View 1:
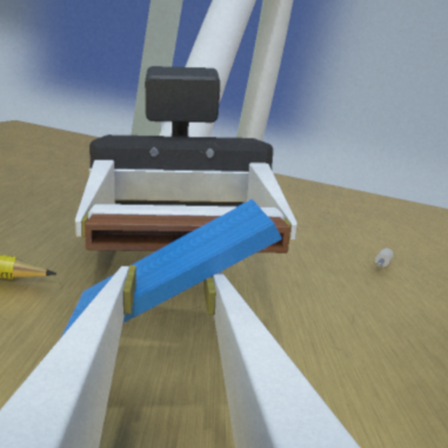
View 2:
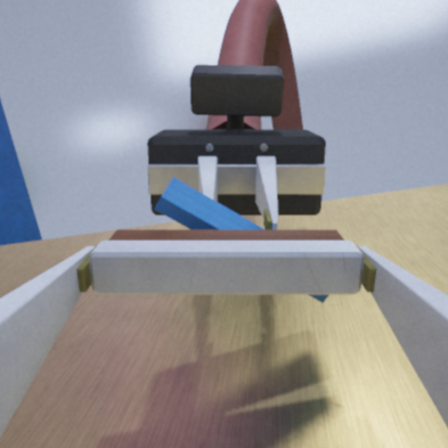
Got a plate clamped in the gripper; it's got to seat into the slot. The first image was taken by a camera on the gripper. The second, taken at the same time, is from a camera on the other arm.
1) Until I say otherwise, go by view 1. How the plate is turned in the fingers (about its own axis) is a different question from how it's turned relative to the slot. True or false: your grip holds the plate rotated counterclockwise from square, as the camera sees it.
True
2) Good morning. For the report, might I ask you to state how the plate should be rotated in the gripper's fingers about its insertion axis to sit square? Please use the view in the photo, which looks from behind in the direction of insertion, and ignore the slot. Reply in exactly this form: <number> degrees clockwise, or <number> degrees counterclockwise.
31 degrees clockwise
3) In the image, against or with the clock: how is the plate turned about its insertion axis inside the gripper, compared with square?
against the clock
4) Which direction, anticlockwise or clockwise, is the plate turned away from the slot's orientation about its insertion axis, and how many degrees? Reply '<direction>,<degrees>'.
anticlockwise,31
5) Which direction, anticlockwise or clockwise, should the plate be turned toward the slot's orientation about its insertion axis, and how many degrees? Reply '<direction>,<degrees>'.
clockwise,31
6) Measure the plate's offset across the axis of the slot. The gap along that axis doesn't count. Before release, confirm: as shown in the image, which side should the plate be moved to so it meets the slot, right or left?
Right
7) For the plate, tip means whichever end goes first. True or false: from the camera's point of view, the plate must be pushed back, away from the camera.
False
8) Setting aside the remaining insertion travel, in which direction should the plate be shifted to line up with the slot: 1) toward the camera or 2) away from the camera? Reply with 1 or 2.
1
